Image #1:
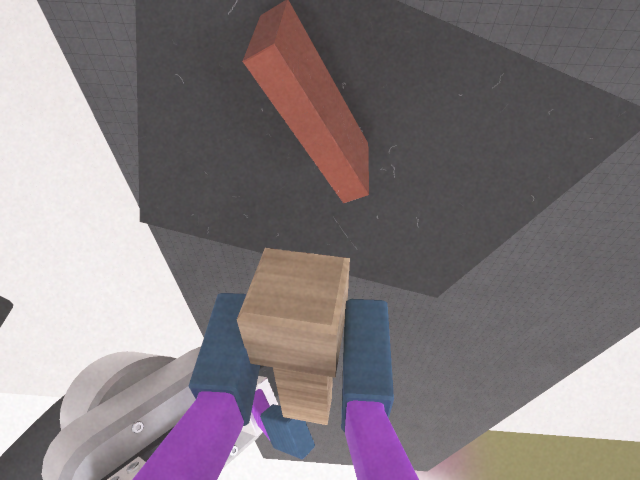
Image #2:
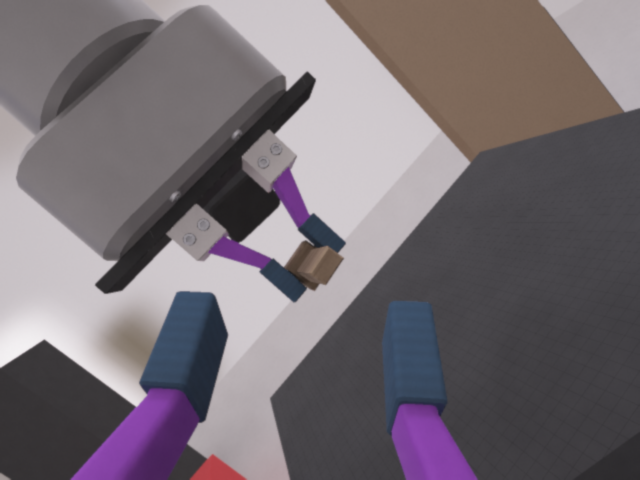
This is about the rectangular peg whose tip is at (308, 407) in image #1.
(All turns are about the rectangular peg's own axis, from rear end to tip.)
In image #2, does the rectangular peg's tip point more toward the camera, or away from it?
Toward

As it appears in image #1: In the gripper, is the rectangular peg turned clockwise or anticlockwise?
Clockwise
